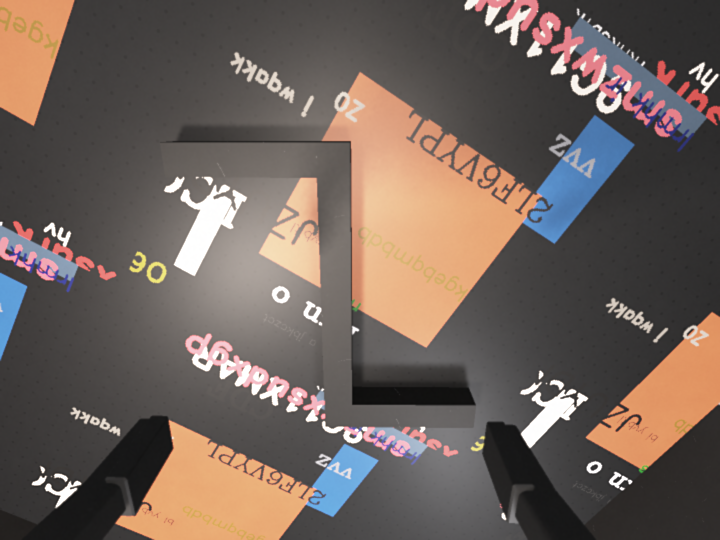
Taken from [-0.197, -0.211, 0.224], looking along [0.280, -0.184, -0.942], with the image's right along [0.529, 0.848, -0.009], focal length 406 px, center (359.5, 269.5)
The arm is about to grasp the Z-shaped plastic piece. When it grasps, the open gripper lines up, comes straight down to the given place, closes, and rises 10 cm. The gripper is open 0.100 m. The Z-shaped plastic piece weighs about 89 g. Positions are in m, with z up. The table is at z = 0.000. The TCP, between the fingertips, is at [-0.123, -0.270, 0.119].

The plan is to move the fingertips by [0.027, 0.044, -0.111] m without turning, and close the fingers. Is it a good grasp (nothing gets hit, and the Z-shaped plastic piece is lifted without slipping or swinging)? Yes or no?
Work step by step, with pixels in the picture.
Open fingertips: [346, 295] and [520, 298]
Their height above the table: 0.008 m
Way in: a finger hits the Z-shaped plastic piece at [336, 312].
Answer: No
